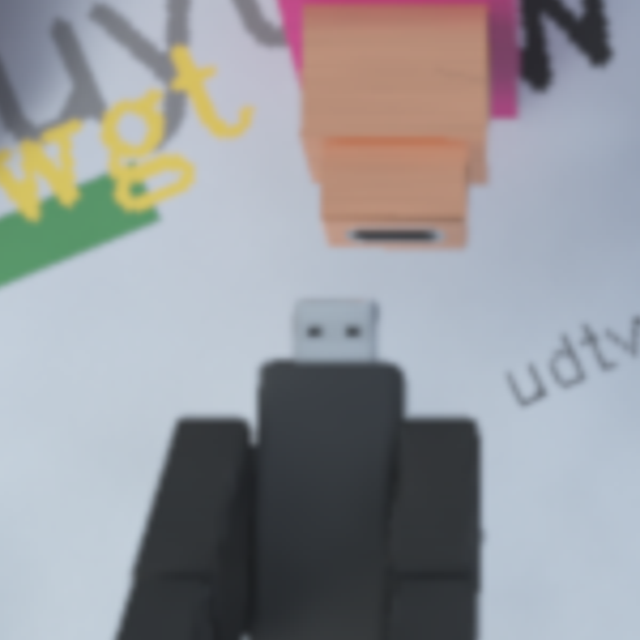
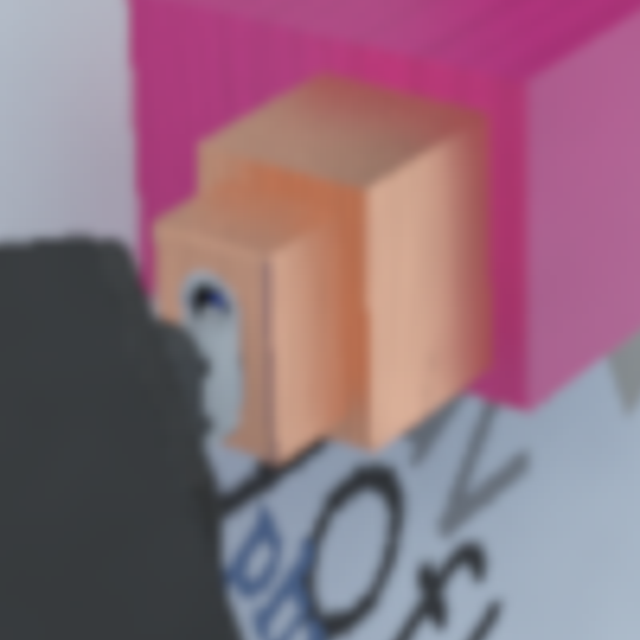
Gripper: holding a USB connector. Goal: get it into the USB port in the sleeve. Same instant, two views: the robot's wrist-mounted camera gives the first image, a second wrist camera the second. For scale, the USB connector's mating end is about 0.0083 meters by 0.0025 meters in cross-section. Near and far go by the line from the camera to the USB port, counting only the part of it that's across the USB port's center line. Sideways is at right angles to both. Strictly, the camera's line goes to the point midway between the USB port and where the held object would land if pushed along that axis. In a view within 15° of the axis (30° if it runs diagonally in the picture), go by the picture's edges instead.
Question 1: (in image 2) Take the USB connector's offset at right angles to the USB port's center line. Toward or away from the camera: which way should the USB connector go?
Away from the camera
